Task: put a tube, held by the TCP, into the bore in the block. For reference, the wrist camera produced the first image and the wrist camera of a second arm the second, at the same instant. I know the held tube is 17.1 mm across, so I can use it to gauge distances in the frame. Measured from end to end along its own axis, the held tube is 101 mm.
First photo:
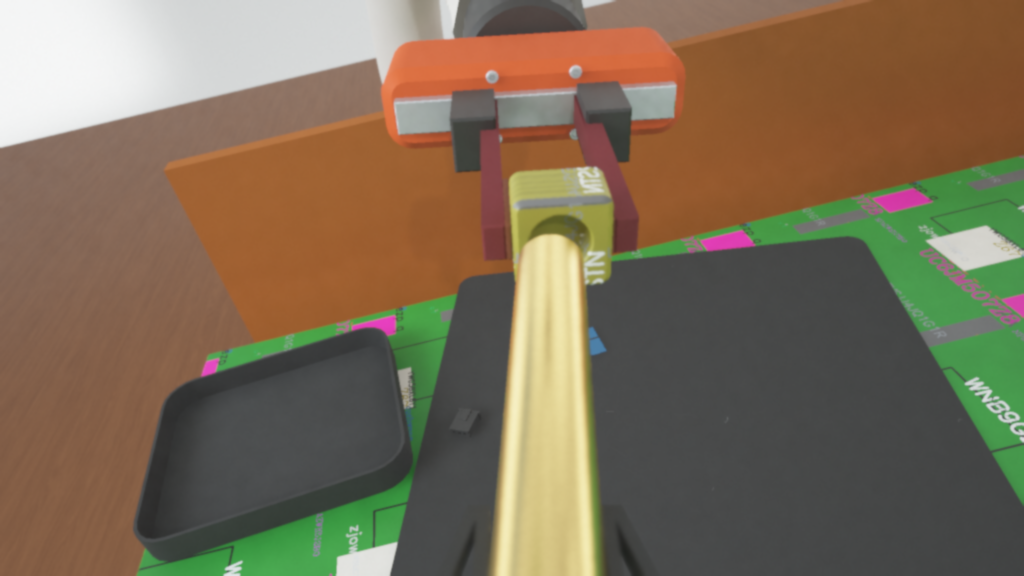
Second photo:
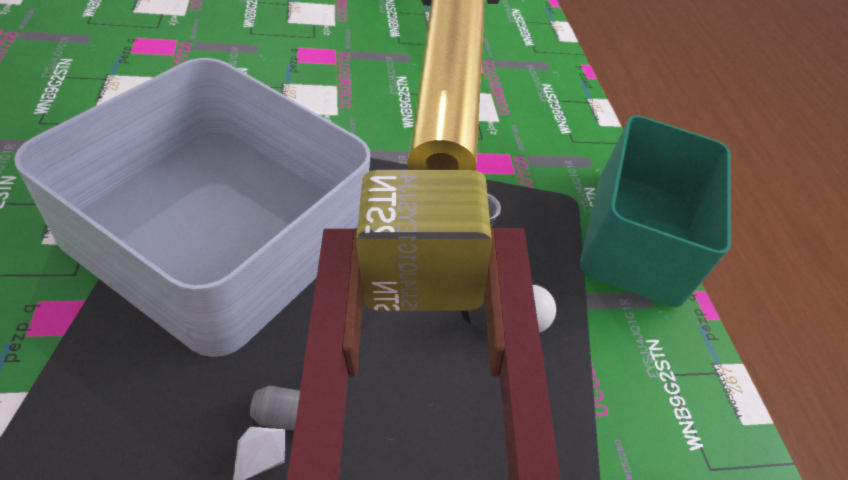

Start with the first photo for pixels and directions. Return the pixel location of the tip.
[550, 264]
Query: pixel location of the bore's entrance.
[560, 244]
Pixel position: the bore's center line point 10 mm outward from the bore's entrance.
[564, 263]
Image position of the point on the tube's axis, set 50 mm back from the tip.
[549, 390]
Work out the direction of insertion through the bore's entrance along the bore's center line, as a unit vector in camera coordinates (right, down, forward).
[-0.04, -0.57, 0.82]
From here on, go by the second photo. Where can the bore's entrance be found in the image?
[427, 207]
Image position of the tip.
[441, 165]
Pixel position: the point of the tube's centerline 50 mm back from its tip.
[453, 44]
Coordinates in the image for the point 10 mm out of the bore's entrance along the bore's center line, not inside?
[426, 177]
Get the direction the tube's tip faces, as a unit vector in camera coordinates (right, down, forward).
[-0.09, 0.80, -0.60]
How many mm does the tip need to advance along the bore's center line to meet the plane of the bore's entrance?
12.6 mm
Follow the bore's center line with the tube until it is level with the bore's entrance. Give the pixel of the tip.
[442, 202]
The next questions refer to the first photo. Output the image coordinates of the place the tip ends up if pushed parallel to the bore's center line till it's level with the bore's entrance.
[546, 239]
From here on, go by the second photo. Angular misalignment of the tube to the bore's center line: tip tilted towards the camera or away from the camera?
away
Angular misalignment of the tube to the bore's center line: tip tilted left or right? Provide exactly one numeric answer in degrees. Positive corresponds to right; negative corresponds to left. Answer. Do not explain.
-5
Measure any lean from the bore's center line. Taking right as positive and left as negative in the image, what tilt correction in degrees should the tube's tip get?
5°
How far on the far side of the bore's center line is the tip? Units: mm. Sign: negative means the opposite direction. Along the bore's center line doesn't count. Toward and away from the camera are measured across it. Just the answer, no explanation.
-1.6
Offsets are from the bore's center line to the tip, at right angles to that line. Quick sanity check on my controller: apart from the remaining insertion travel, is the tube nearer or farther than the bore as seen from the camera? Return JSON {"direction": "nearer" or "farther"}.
{"direction": "nearer"}
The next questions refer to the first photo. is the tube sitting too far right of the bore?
no
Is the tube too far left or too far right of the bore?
left
